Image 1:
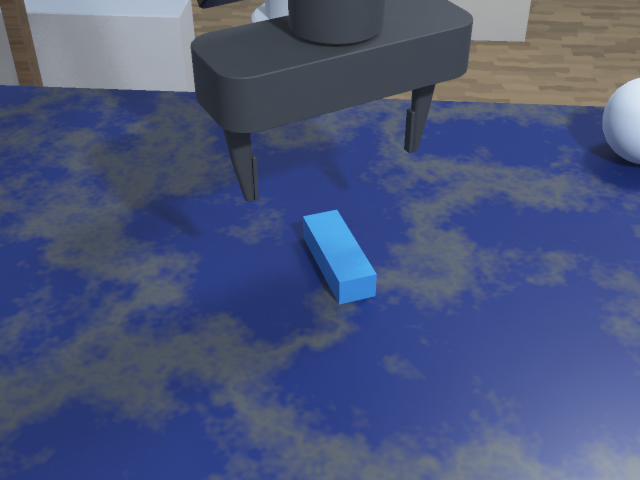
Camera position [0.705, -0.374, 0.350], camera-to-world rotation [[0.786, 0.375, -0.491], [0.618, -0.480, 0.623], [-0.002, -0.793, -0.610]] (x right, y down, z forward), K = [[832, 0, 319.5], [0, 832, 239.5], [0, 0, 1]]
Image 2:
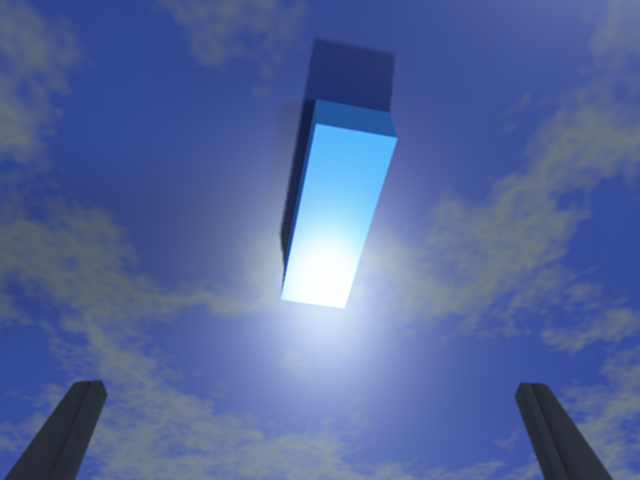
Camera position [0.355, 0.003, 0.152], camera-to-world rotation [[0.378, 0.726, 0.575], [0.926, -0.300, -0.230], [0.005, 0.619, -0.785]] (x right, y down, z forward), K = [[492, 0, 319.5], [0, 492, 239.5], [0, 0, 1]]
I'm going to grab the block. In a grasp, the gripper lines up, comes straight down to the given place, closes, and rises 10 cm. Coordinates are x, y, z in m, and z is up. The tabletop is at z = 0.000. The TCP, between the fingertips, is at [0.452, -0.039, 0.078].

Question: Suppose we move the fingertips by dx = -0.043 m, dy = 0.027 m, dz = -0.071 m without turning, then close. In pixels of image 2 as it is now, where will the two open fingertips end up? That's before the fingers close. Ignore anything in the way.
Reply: [168, 85] and [510, 89]

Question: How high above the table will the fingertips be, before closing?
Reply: 0.007 m

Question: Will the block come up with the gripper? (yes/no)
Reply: no
